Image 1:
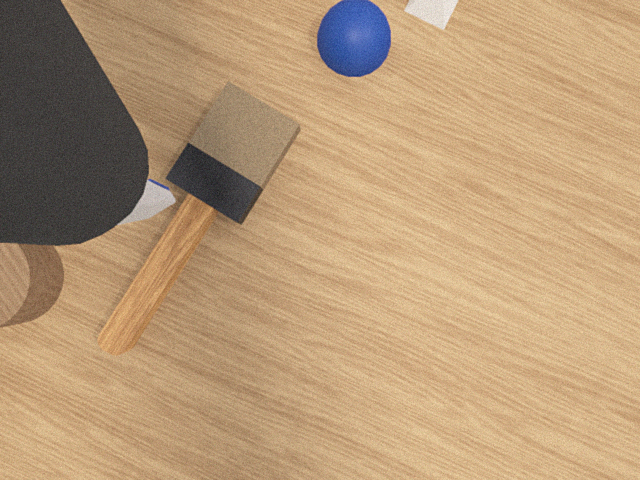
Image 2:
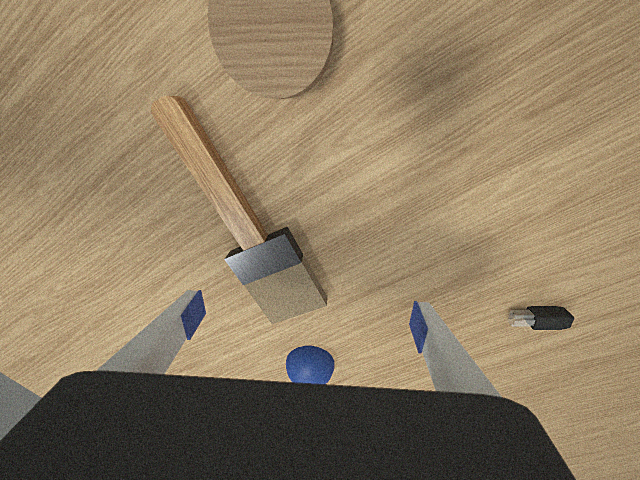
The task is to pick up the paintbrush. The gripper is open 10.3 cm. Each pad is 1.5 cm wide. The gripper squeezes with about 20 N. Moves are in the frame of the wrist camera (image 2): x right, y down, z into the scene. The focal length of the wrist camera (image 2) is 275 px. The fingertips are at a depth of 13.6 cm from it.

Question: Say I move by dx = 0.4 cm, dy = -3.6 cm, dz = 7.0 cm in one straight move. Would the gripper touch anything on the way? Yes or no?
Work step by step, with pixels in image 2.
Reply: Path of the gripper's tip: (306, 307) to (316, 236)
Height above the table: 7.9 cm to 0.0 cm
After 6.8 cm, a finger hits the paintbrush at (244, 248).
Answer: Yes
